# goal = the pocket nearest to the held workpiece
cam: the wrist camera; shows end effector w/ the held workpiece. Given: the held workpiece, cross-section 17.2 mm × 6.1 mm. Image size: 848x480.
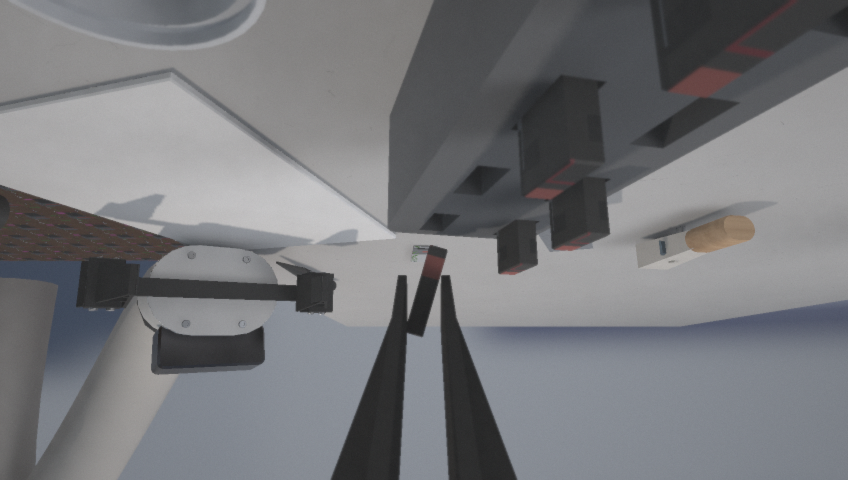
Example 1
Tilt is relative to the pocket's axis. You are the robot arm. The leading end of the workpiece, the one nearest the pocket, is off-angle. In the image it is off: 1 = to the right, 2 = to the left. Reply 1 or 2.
1

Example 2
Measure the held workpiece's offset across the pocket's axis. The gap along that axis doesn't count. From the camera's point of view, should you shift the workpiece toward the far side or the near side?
The near side

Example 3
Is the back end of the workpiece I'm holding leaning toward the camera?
No.

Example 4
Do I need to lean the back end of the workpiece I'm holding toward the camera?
Yes.
